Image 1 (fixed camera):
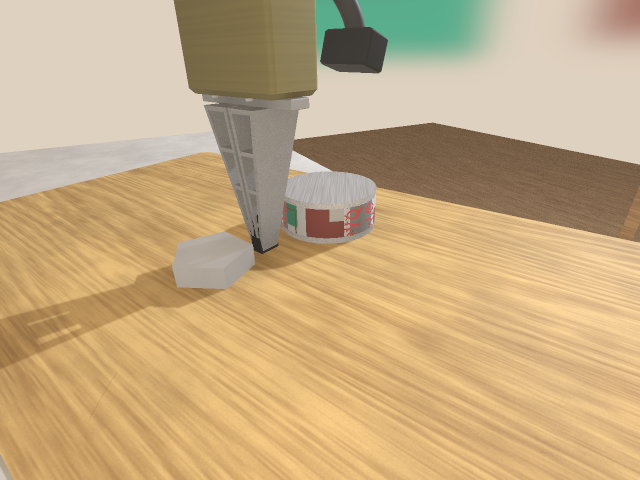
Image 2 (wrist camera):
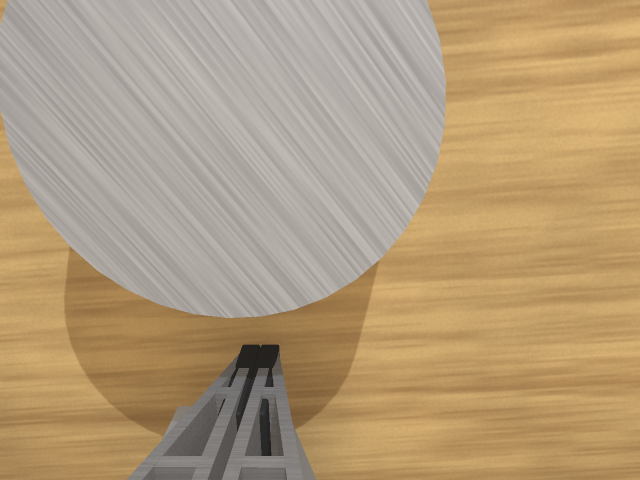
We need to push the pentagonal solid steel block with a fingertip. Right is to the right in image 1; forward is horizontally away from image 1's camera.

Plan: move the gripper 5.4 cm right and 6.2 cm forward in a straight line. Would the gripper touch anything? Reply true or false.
true
